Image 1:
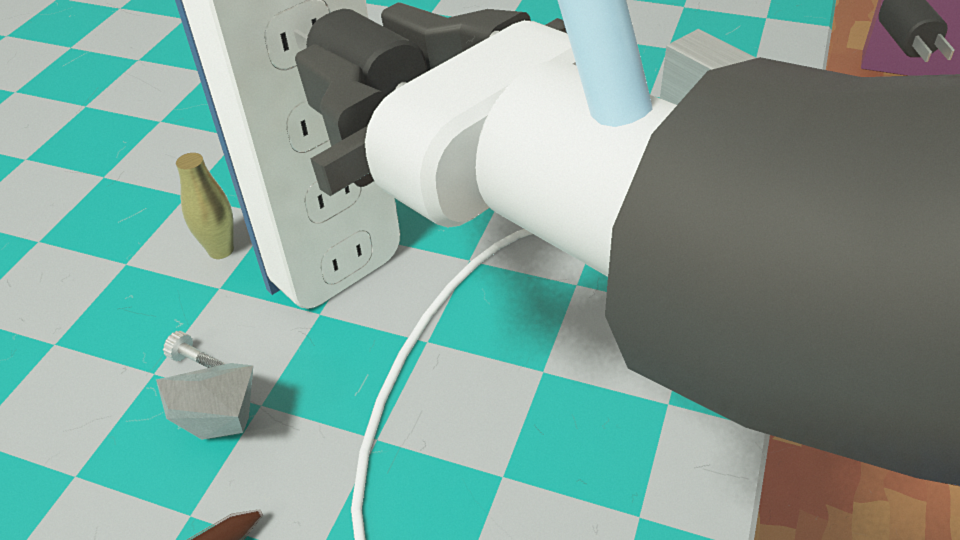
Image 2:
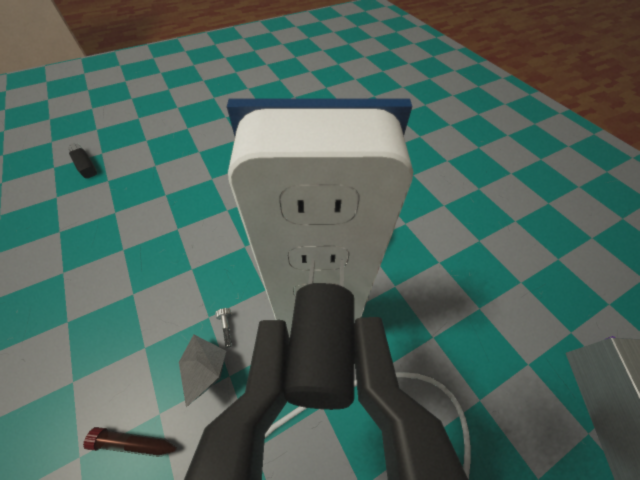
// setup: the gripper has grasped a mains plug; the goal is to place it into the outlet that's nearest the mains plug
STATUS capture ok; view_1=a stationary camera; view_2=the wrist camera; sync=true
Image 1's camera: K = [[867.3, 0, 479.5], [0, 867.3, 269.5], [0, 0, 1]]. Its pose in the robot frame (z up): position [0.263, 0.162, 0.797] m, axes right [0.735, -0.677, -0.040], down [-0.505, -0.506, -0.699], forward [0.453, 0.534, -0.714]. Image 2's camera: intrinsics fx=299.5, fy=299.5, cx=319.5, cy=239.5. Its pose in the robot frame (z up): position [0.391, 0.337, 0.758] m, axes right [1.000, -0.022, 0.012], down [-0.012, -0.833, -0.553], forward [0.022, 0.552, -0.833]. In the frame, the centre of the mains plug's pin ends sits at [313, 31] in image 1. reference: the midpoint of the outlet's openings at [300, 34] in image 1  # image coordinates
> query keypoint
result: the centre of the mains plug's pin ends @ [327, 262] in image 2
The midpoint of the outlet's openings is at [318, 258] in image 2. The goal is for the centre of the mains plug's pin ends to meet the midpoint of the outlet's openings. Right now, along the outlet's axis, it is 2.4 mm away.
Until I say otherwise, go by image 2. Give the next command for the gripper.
Swing the mains plug's back end 5° right and 7° away from the camera, pivoting on its tip. Move the mains plug 3.9 mm left. Then guide it straight in.
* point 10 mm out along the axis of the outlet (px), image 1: [317, 45]
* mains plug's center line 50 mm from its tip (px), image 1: [389, 77]
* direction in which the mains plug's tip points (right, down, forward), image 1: [-0.59, -0.46, 0.66]
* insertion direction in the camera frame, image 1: [-0.68, -0.51, 0.53]
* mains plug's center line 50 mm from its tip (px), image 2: [319, 385]
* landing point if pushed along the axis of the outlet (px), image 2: [327, 258]
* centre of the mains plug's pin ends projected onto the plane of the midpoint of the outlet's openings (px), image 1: [309, 28]
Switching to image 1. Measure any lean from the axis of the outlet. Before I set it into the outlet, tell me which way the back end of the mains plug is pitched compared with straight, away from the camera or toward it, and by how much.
Toward the camera by 9°
